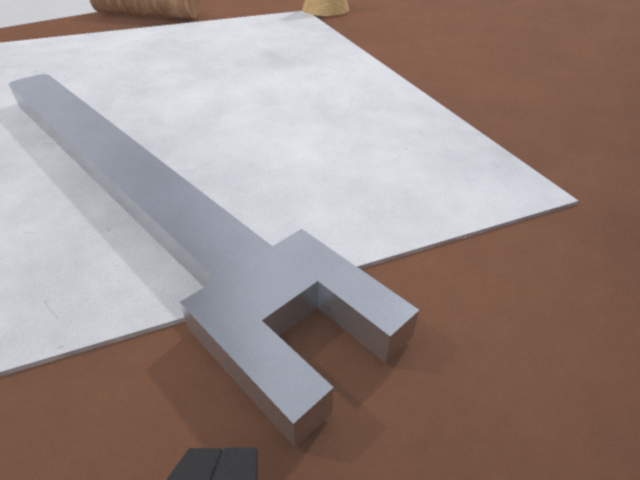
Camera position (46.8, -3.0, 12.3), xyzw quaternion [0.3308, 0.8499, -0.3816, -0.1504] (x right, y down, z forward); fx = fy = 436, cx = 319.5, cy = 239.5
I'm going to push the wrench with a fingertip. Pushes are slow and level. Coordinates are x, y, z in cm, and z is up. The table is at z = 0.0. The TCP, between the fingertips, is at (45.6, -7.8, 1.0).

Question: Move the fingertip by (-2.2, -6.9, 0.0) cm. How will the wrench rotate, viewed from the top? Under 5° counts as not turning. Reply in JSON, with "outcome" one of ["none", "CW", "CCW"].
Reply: {"outcome": "none"}

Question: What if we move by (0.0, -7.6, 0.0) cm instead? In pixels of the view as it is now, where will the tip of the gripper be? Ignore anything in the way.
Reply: (100, 294)
